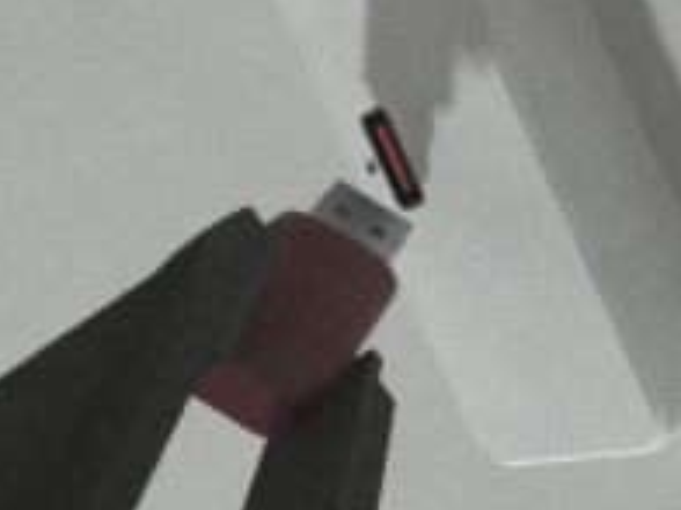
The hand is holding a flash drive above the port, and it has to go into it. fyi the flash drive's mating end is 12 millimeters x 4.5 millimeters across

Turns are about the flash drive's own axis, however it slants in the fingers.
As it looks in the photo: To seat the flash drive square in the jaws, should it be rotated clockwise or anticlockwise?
clockwise

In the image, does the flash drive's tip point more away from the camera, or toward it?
away

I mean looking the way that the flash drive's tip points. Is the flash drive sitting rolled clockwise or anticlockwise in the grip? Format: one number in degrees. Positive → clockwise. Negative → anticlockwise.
-29
